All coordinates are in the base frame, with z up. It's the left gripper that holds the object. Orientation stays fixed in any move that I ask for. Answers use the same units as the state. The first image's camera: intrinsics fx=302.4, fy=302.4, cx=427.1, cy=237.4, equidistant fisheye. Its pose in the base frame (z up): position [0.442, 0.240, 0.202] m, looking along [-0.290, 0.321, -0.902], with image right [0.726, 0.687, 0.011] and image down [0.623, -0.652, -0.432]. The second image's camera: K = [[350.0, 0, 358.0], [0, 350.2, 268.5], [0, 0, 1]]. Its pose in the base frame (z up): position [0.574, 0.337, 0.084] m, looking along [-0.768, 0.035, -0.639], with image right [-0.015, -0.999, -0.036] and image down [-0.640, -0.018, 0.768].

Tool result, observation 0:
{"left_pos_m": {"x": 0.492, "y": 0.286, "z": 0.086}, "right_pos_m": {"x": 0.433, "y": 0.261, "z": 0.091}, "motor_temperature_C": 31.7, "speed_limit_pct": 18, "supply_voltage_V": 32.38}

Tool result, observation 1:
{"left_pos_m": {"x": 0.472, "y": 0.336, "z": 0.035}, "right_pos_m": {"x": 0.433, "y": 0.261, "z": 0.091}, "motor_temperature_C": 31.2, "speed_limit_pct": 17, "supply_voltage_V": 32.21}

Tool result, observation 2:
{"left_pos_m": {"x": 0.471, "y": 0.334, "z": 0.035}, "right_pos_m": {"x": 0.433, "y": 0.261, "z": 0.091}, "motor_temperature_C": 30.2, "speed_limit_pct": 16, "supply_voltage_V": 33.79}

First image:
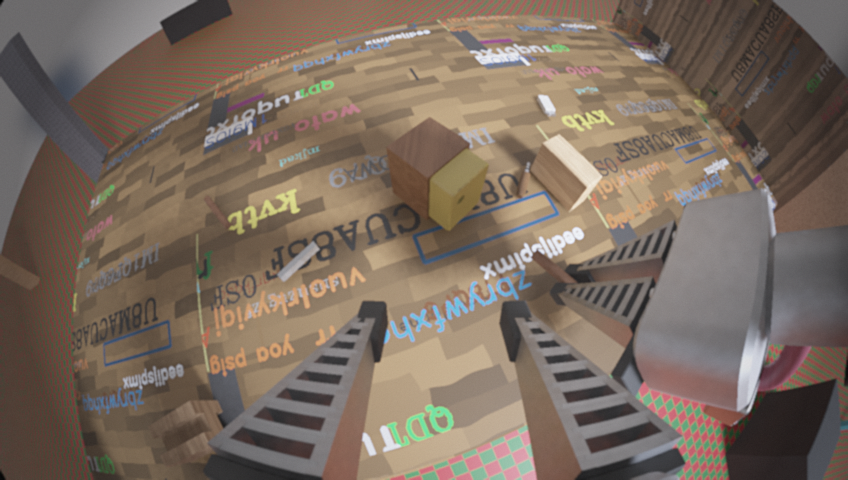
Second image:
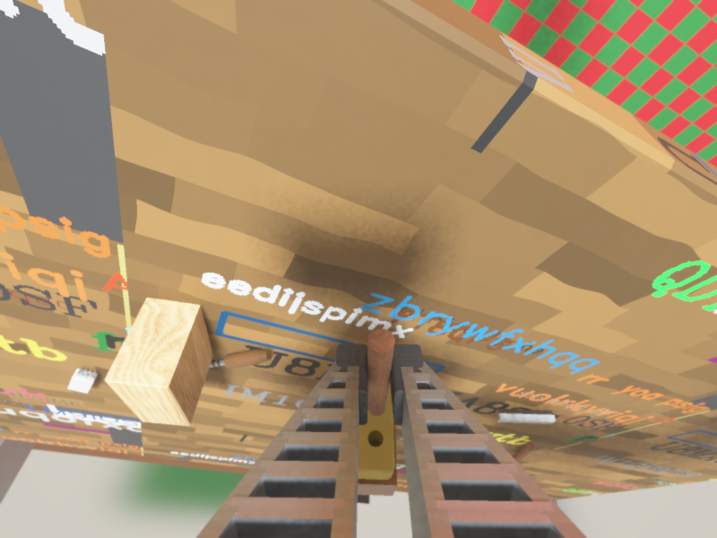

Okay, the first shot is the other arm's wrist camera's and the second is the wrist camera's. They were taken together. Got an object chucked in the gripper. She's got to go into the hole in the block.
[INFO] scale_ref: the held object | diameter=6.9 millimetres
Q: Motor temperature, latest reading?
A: 30.2 C
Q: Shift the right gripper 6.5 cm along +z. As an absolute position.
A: {"x": 0.433, "y": 0.261, "z": 0.156}
